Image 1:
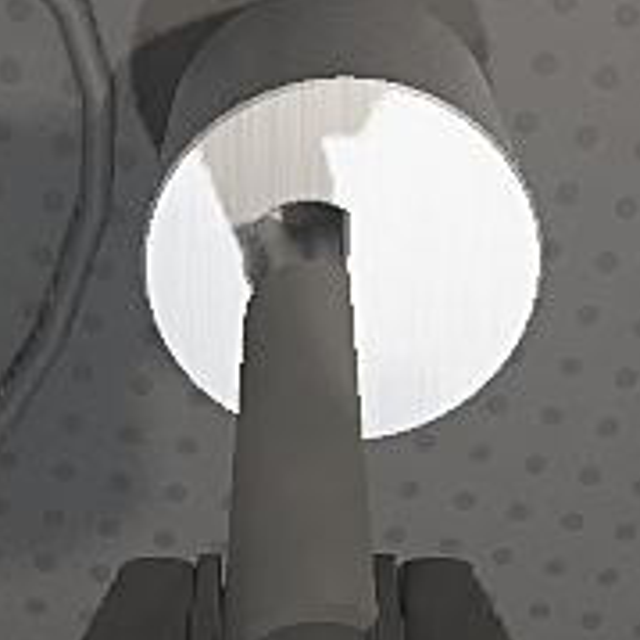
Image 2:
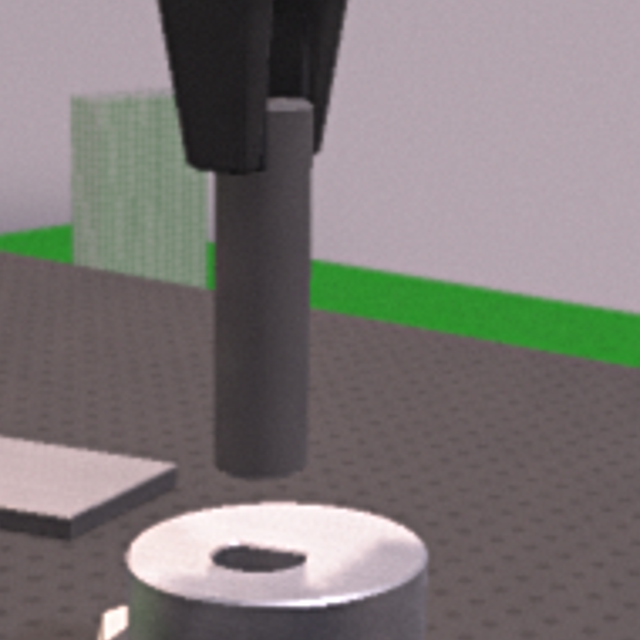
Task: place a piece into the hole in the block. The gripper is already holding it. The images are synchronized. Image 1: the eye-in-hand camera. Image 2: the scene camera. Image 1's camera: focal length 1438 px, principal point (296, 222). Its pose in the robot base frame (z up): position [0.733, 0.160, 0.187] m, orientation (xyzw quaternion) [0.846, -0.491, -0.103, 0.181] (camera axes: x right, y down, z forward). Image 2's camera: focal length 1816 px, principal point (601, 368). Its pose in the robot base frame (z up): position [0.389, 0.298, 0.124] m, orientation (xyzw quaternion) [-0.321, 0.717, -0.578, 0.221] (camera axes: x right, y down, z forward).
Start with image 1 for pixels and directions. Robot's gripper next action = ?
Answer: It's lined up and straight, so guide it straight in.
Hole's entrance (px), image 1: (308, 261)
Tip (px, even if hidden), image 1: (311, 318)
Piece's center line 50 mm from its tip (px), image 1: (315, 562)
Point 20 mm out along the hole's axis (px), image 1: (310, 330)
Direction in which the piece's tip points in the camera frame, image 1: [0.00, -0.41, 0.91]
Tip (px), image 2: (260, 468)
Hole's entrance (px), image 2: (259, 555)
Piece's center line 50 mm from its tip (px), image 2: (263, 199)
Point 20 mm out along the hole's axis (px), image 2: (260, 452)
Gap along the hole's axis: 16.9 mm
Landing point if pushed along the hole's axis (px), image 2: (259, 555)
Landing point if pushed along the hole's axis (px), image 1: (309, 260)
